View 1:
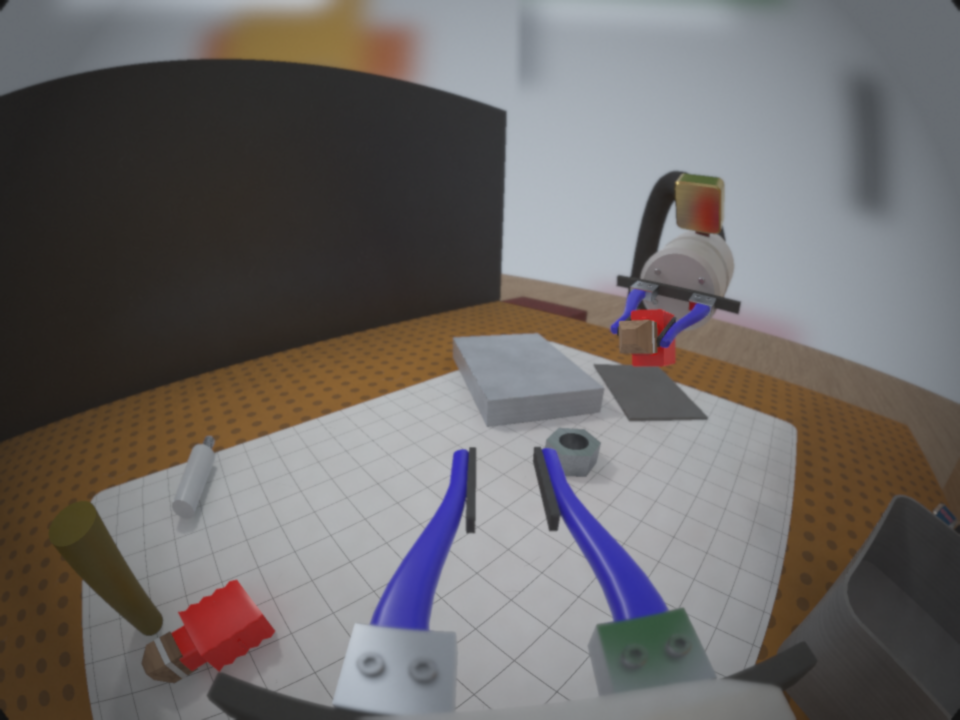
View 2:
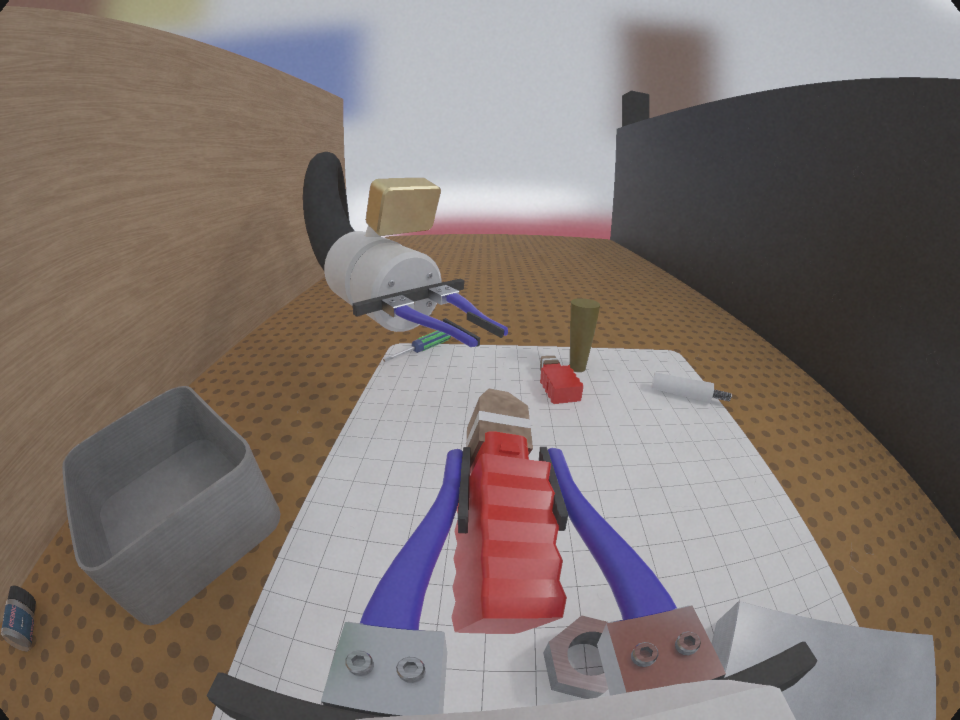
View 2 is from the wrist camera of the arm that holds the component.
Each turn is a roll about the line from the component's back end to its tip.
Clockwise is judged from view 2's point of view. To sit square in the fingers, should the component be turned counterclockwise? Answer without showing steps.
Yes
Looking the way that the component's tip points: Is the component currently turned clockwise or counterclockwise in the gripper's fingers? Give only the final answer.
Clockwise
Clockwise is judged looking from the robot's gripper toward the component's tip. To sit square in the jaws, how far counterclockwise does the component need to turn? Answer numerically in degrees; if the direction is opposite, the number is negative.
15
